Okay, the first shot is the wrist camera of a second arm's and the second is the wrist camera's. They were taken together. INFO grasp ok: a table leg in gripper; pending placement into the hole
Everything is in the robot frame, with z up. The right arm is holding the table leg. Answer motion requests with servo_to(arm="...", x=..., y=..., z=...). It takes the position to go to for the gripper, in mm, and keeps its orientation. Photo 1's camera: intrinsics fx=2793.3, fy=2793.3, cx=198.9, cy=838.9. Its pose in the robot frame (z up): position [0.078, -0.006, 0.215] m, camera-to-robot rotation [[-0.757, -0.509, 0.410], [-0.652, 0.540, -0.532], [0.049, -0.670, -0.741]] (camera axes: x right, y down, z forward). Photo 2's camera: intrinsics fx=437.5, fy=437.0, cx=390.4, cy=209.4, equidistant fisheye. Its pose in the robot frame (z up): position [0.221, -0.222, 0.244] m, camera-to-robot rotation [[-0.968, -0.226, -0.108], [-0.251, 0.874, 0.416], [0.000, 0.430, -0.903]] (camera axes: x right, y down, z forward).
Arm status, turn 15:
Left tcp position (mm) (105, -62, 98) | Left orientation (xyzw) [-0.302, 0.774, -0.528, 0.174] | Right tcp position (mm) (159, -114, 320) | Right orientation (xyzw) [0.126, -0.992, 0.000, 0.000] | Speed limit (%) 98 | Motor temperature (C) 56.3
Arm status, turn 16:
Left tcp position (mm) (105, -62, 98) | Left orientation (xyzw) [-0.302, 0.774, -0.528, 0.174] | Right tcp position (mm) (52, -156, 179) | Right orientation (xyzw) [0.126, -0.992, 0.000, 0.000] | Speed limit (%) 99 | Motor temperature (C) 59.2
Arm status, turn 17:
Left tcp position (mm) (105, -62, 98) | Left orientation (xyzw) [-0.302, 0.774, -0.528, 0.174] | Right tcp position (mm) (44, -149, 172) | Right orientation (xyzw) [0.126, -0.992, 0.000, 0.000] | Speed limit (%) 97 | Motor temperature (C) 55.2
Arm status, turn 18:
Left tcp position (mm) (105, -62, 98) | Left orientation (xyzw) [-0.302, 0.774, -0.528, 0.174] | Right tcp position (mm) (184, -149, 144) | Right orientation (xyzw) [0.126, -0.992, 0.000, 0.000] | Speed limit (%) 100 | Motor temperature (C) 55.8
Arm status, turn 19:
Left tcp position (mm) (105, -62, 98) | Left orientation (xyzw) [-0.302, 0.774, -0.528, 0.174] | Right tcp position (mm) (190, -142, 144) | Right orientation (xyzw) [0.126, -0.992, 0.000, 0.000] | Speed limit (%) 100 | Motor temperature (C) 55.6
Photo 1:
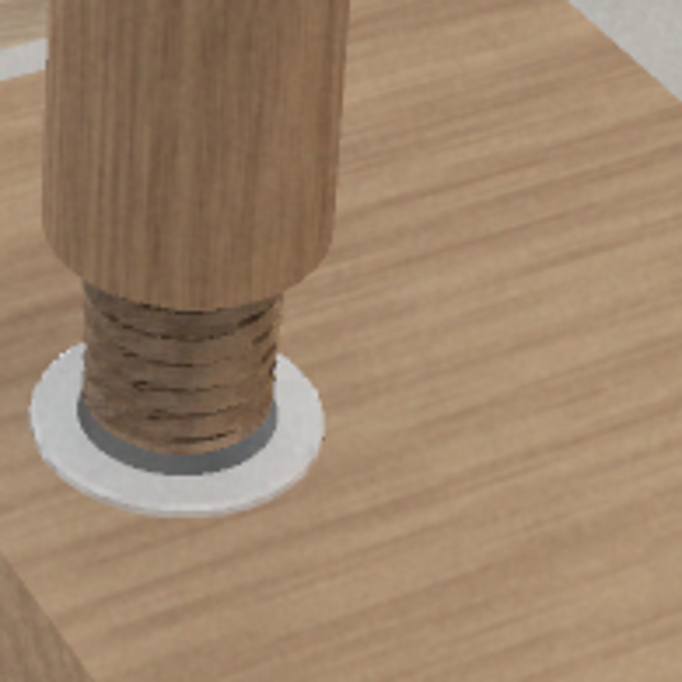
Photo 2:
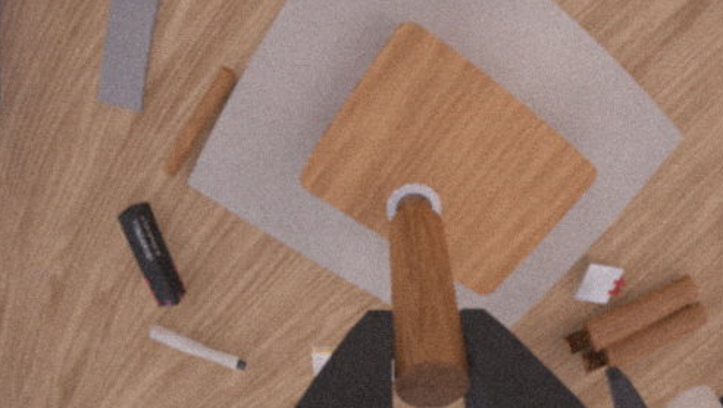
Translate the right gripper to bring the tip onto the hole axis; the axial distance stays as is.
servo_to(arm="right", x=190, y=-142, z=144)

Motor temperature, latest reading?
55.6 C
